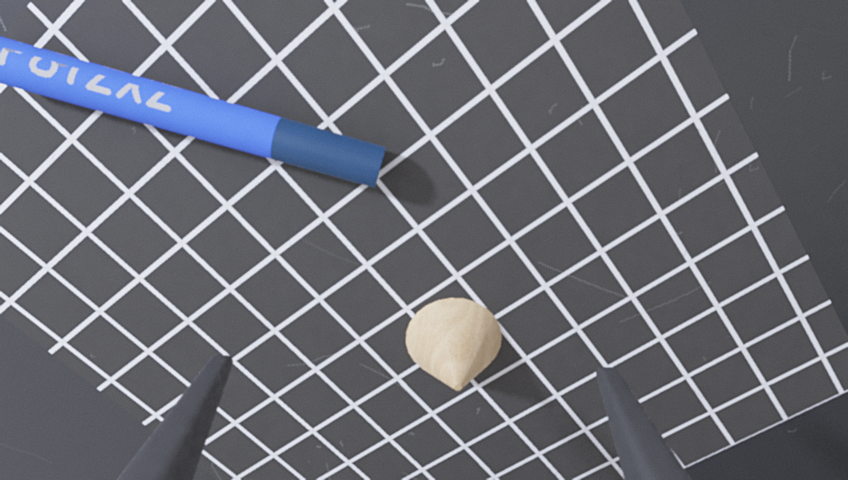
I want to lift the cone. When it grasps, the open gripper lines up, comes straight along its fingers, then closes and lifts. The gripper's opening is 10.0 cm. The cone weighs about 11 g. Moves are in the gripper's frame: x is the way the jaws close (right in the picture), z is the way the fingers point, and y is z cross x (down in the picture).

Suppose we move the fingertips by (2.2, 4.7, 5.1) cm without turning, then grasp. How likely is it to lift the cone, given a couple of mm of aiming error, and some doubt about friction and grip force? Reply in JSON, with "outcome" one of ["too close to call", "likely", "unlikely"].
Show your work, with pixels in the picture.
Open fingertips: (348, 331) and (586, 338)
Their height above the table: 2.1 cm
Way in: clear.
Between the pads: nothing. They close 0.4 cm to the side of it.
Answer: {"outcome": "unlikely"}

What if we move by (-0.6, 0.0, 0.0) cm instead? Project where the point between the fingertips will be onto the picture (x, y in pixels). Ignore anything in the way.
(392, 364)

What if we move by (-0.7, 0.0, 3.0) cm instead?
(396, 287)

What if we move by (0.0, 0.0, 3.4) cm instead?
(418, 280)

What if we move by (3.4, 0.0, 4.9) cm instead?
(514, 253)

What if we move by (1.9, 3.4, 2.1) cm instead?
(468, 375)

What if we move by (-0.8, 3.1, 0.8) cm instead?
(390, 402)

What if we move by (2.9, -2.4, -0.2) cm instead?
(535, 314)

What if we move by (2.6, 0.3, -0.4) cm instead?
(511, 386)
